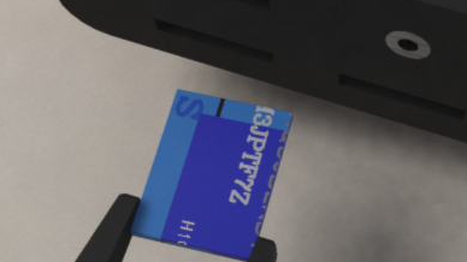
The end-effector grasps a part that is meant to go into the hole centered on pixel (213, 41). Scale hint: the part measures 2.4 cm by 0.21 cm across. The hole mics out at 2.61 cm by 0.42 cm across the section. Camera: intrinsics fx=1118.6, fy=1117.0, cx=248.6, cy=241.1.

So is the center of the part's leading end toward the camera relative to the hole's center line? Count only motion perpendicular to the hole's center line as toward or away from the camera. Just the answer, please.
Yes
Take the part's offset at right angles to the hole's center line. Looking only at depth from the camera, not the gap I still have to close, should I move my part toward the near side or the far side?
Toward the far side.
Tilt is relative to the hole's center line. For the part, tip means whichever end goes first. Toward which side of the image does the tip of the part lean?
Left
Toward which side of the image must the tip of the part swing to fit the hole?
Right
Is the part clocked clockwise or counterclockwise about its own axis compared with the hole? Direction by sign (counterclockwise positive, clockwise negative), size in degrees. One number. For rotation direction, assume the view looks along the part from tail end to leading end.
1
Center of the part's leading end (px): (235, 102)
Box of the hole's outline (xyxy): [153, 18, 274, 64]
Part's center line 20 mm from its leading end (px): (207, 191)
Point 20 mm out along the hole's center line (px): (177, 124)
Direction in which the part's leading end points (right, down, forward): [0.26, -0.91, 0.33]
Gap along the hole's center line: 12 mm
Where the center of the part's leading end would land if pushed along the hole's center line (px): (255, 54)
